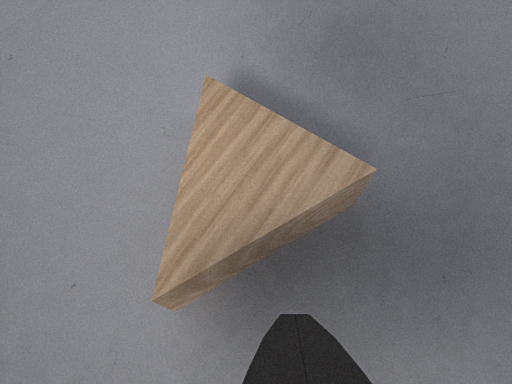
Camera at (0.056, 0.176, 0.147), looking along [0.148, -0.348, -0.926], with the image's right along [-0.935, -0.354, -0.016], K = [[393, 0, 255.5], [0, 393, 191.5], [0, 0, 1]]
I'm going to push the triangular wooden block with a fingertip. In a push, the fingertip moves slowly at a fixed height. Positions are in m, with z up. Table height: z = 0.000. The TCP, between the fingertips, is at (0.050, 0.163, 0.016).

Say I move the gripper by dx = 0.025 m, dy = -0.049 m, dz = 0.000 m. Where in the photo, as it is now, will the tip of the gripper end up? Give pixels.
(272, 165)

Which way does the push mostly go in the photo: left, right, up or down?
up

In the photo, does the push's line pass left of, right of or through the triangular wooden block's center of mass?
Right of it

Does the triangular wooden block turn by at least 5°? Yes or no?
Yes
